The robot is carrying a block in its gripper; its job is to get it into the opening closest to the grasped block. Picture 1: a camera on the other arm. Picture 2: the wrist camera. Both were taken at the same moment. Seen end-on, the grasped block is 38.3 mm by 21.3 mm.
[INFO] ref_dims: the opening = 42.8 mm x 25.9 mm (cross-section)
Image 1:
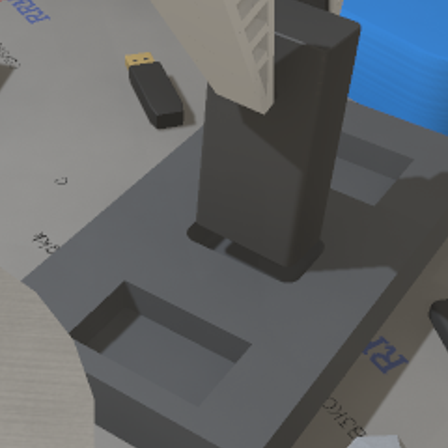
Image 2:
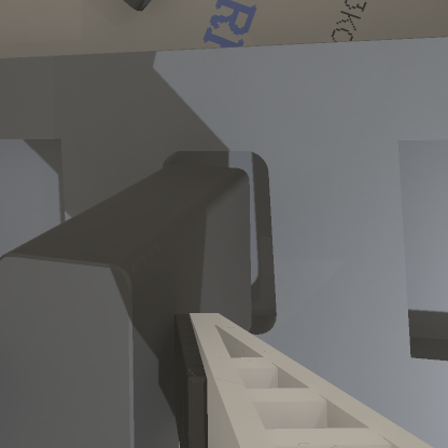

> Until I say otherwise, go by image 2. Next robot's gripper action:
Tilt the block's tail end 2.5° right, pivoting on its leading end. Turn it 2.4° counterclockwise, as seen from its tail end. Move the block 2 mm right. Then push it straight in.
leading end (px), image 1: (257, 230)
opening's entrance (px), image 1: (255, 239)
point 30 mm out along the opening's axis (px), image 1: (263, 167)
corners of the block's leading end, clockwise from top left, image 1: (194, 222), (228, 194), (321, 238), (289, 269)
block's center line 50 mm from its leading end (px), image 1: (275, 99)
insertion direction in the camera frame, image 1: [-0.01, 0.71, 0.70]
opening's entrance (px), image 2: (217, 241)
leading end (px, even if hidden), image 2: (206, 246)
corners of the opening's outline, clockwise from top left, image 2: (160, 151), (267, 150), (277, 336), (170, 327)
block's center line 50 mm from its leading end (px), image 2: (130, 325)
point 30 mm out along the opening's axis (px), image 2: (186, 281)
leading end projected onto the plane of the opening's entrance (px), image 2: (207, 244)
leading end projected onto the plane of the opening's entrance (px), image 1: (256, 234)
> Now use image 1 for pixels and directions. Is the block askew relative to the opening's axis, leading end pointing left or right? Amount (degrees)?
left, 1.1°
